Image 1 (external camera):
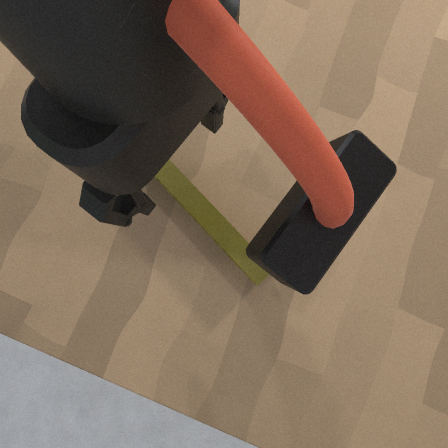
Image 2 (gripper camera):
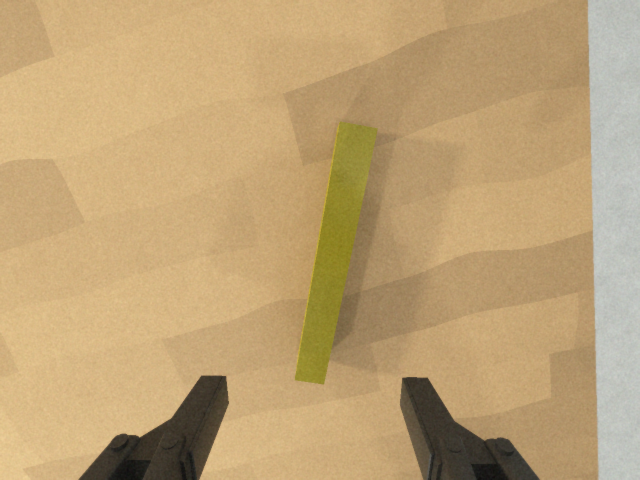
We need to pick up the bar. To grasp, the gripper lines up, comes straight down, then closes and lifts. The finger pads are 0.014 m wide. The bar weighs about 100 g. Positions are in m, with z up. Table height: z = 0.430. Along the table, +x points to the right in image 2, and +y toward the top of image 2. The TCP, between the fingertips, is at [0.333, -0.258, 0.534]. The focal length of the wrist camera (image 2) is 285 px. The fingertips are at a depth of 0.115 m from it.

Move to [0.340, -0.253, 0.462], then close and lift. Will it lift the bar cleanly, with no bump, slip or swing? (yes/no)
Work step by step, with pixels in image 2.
Open fingertips: [272, 296] and [381, 297]
Their height above the table: 0.032 m
Way in: clear.
Between the pads: nothing. They close 0.003 m short of it.
Answer: no

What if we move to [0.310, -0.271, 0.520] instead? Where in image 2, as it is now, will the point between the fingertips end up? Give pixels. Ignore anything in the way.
[264, 389]

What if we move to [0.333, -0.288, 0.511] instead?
[315, 403]

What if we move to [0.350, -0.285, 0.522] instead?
[349, 418]

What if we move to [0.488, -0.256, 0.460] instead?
[556, 300]
